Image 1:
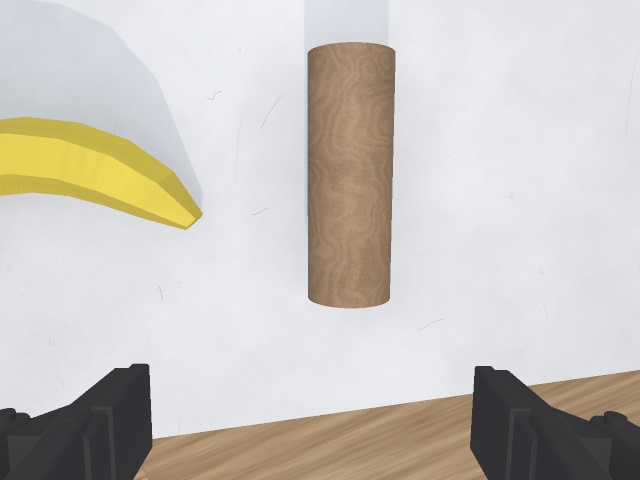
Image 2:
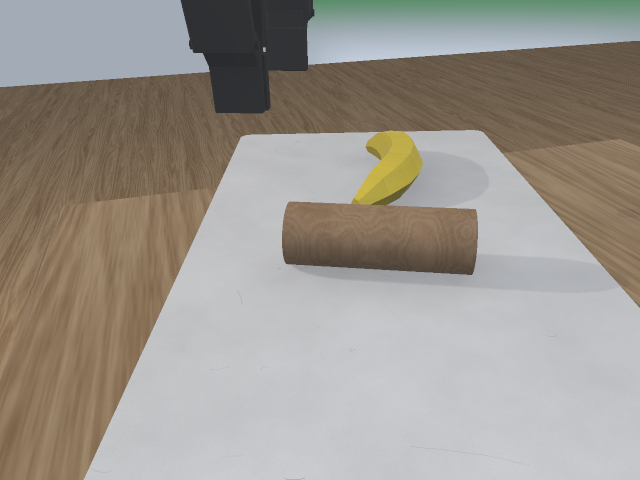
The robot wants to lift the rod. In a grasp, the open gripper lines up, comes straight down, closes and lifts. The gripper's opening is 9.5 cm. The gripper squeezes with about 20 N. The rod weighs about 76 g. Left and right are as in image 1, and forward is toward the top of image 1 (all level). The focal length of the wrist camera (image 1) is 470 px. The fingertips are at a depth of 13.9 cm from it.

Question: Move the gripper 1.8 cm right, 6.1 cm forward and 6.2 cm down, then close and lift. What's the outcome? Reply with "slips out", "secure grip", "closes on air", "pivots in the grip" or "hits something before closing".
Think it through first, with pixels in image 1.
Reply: Open fingertips: (240, 190) and (472, 193)
Their height above the table: 4.1 cm
Way in: clear.
Between the pads: nothing. They close 0.3 cm short of it.
Answer: closes on air

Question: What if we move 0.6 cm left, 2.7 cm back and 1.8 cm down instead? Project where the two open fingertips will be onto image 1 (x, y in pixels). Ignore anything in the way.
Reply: (157, 452) and (434, 453)

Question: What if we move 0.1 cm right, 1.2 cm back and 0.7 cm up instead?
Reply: (147, 457) and (480, 458)

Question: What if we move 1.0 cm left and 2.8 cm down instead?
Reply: (149, 366) and (416, 368)

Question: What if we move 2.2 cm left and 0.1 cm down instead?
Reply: (79, 404) and (398, 406)

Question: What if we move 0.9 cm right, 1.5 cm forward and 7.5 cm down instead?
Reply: (227, 292) and (438, 293)

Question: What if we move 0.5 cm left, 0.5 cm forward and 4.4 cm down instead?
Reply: (177, 337) and (422, 339)

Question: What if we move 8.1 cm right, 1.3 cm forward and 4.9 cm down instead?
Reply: (398, 313) and (635, 315)
